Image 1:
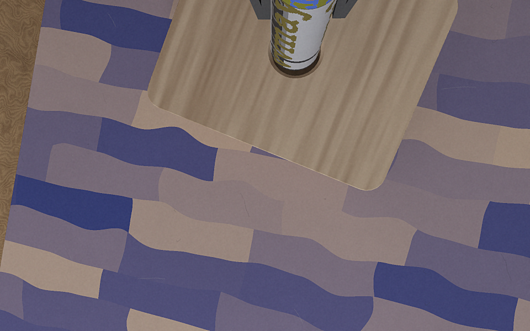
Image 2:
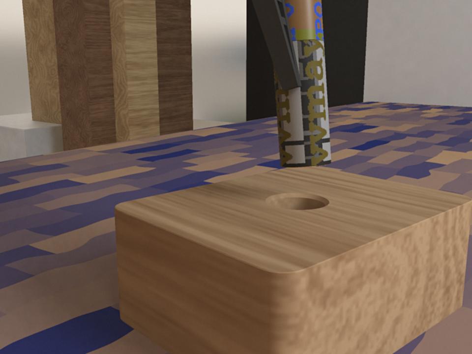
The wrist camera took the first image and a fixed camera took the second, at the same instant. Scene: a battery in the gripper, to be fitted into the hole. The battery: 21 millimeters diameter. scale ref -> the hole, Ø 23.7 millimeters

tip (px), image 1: [294, 47]
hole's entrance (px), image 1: [295, 50]
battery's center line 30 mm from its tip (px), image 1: [300, 10]
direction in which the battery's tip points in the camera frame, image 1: [0.02, 0.09, 1.00]
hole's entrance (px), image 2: [297, 200]
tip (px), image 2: [305, 165]
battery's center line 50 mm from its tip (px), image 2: [297, 43]
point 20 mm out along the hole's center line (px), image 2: [298, 154]
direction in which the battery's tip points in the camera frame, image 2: [0.08, 0.99, 0.09]
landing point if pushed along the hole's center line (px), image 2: [304, 202]
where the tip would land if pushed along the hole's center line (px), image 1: [295, 57]
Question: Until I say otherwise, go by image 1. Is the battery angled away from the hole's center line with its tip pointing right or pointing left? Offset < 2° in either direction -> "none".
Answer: left
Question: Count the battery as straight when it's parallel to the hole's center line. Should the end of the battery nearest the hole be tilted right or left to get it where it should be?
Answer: right
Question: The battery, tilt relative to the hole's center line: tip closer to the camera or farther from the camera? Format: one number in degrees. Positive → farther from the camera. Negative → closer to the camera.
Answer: -7
